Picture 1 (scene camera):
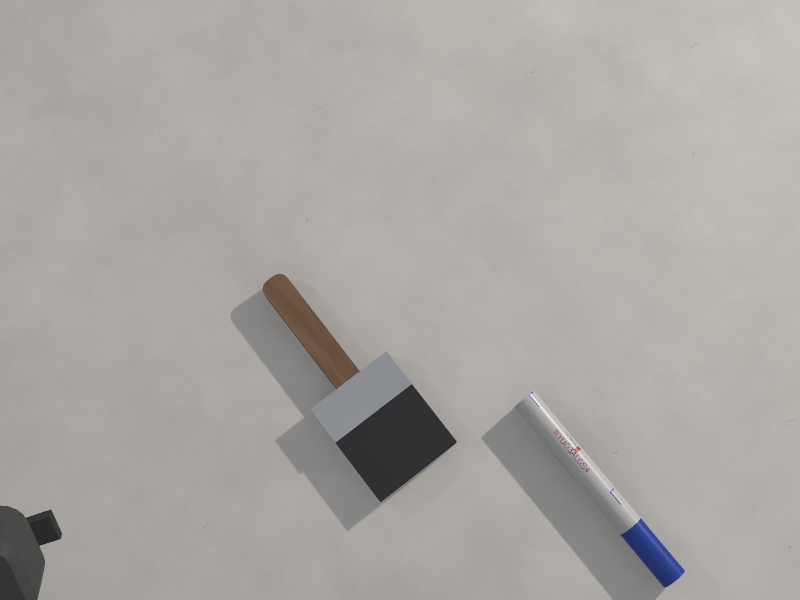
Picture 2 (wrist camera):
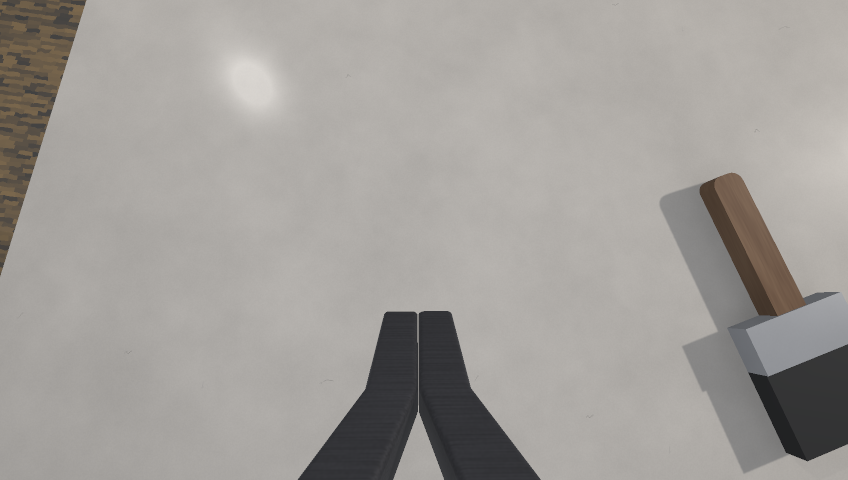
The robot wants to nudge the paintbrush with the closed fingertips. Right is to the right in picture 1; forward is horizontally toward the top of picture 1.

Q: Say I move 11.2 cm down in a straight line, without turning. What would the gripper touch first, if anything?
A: The table
